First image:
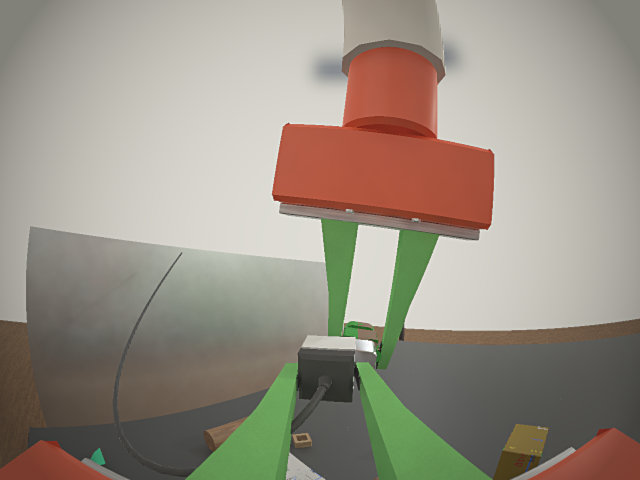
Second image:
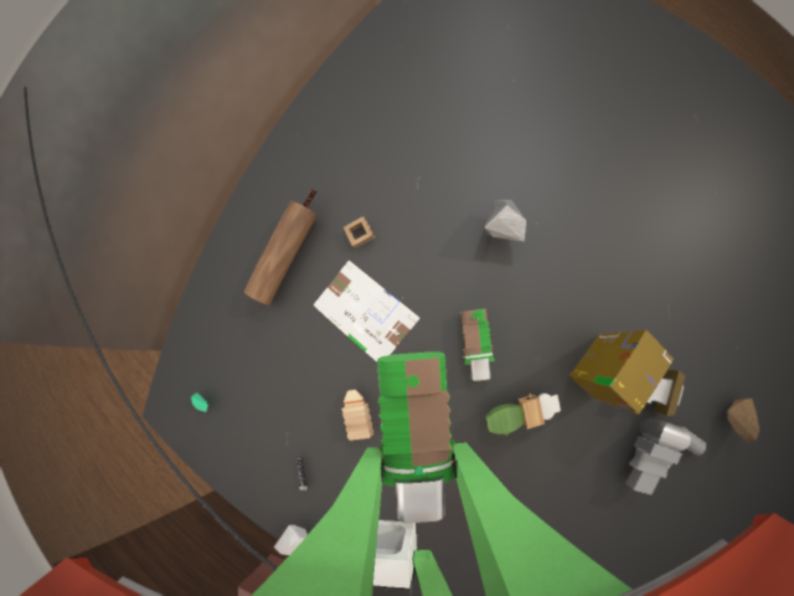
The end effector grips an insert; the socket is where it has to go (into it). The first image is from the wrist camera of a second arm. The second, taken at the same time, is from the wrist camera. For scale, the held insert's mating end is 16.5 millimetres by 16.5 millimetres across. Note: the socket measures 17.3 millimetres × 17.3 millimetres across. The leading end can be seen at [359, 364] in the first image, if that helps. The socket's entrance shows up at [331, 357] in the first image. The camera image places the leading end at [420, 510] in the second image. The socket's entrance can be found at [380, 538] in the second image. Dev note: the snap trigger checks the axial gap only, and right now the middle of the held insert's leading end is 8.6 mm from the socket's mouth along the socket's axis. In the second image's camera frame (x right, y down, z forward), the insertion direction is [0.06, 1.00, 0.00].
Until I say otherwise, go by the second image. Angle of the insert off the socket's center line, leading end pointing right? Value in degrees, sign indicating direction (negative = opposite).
1

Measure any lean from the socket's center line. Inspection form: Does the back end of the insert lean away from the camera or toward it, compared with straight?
The back end leans 2° away from the camera.

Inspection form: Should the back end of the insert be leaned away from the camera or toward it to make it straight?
The back end should be leaned 2° toward the camera.

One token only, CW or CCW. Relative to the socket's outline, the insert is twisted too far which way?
CCW

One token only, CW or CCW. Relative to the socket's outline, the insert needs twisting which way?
CW

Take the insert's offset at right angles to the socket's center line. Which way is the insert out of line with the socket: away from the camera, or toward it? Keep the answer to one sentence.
It is out of line away from the camera.

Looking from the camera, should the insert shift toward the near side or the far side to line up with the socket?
Near side

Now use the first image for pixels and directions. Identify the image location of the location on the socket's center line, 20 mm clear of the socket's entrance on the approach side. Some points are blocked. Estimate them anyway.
[335, 342]

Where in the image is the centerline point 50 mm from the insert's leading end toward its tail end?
[358, 335]

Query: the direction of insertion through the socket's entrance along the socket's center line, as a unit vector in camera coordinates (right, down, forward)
[-0.15, 0.00, -0.99]

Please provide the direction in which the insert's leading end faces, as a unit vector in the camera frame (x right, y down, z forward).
[-0.13, -0.03, -0.99]

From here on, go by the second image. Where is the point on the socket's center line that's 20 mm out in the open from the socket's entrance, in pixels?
[375, 495]

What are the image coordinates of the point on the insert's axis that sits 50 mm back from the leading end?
[412, 380]

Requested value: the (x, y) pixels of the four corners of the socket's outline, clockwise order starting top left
[362, 522], [406, 525], [400, 555], [350, 550]

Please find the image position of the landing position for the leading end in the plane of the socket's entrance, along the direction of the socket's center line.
[421, 527]

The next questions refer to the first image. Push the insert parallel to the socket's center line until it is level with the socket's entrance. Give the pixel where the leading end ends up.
[359, 372]

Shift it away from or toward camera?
Toward
